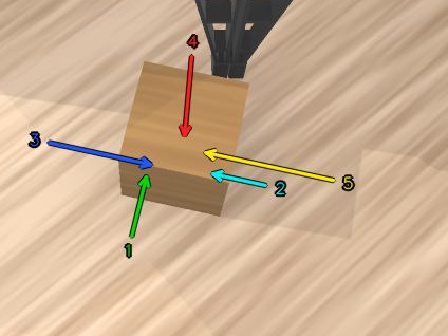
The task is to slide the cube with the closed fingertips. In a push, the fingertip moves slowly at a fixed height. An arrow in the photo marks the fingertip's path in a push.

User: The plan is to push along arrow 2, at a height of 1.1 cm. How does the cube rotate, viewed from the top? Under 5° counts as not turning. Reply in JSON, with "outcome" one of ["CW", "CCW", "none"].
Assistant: {"outcome": "CW"}
